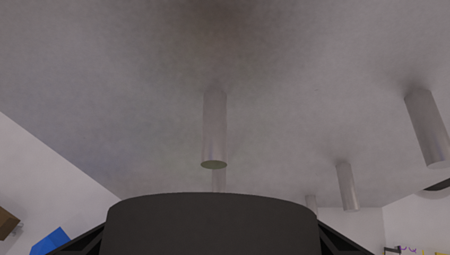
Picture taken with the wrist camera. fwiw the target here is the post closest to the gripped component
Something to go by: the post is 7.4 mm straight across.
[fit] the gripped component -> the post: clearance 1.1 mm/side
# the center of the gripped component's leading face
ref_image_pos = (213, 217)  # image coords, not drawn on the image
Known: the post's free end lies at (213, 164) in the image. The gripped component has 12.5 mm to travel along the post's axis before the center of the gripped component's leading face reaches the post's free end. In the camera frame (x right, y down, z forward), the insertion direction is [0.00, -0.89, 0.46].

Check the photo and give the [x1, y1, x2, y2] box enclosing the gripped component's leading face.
[108, 190, 315, 230]
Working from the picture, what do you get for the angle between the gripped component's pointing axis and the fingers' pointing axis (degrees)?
53 degrees
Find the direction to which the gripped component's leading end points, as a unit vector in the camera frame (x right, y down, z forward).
[0.02, -0.89, 0.46]
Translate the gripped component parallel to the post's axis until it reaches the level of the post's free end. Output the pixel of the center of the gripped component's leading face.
(214, 174)
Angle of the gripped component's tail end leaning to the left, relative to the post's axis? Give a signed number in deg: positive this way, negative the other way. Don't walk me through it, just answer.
1
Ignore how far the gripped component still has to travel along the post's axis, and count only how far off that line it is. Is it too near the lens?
No
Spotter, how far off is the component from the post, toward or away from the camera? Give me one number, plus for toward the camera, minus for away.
-8 mm
